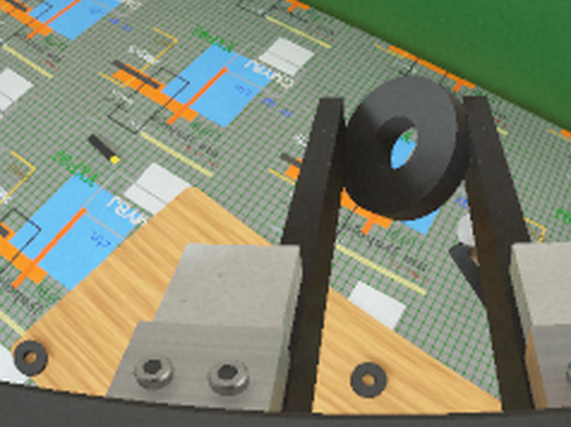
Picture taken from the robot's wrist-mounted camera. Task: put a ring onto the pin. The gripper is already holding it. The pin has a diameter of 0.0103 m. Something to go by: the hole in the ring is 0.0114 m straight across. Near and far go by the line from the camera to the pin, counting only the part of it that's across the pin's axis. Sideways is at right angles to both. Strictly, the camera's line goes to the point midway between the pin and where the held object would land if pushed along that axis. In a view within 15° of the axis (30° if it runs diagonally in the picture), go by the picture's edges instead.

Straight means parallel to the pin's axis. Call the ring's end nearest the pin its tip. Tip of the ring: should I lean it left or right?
Left.
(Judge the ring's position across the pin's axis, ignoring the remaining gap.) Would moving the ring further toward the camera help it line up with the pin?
Yes
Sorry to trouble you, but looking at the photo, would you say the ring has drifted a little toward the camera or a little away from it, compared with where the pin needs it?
away
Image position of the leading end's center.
(413, 152)
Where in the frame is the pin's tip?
(473, 229)
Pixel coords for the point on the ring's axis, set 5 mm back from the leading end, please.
(399, 145)
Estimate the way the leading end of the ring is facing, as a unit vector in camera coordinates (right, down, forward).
[0.58, 0.32, 0.75]
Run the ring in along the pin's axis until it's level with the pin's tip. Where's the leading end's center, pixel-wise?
(459, 228)
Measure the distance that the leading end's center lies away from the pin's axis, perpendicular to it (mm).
4.3 mm
